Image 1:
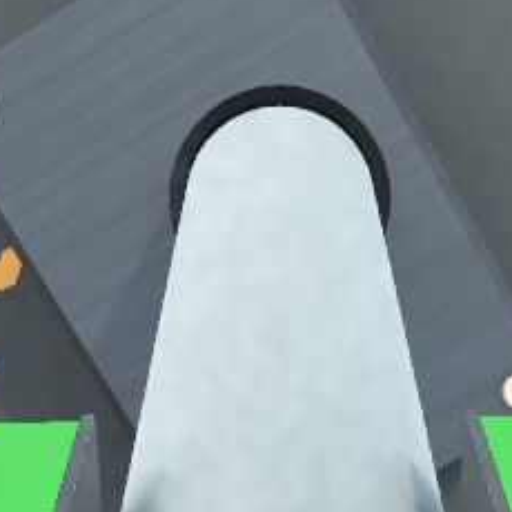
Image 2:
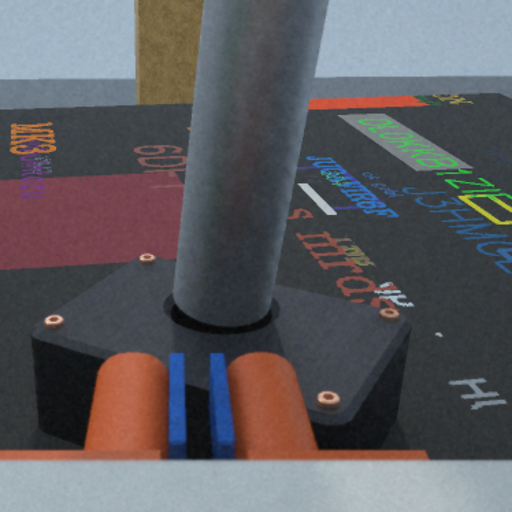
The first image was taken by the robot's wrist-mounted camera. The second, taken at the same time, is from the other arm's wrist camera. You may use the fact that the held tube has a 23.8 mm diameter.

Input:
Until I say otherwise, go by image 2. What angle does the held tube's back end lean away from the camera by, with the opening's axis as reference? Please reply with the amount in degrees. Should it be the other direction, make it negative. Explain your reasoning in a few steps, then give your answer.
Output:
If it were straight, the held tube would be seen about 64° from end-on
It's seen about 56° from end-on
Its back end leans 64 - 56 = 8° toward the camera, so its leading end points away from the camera
So: -8
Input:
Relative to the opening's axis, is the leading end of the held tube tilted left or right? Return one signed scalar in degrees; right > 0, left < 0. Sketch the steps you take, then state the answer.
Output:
Leading end at (221, 297)
50 mm back along its center line: (251, 97)
If it were straight, that would be at (229, 87)
The difference has a component of 21.8 px right
At about 4.77 px/mm, that's 21.8 / 4.77 = 4.6 mm
Its back end leans asin(4.6 / 50) = 5° that way, so its leading end points left
So: -5
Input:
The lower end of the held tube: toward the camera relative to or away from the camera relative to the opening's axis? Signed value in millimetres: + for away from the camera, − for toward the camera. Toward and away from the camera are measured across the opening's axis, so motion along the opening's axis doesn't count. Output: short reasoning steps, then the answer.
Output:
Leading end at (221, 297), opening at (221, 306)
Gap along the axis ≈ 2.5 mm
Pushed straight in, it lands at (221, 306)
Its miss has a component of 0.0 px toward the camera
Scale that way ≈ 1.83 px/mm
Offset = 0.0 / 1.83 = 0.0 mm
So: 0.0
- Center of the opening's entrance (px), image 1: (279, 200)
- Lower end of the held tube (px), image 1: (279, 201)
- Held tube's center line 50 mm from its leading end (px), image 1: (280, 314)
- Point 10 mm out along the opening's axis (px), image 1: (280, 205)
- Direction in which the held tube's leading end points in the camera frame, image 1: [-0.01, -0.42, 0.91]
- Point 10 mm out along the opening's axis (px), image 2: (222, 269)
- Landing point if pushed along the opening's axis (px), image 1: (279, 200)
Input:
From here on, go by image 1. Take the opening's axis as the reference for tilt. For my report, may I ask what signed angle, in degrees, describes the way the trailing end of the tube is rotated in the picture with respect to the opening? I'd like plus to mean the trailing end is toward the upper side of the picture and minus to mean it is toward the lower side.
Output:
-9°
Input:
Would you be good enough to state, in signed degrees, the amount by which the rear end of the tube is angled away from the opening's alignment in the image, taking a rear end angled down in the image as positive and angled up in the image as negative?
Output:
+9°
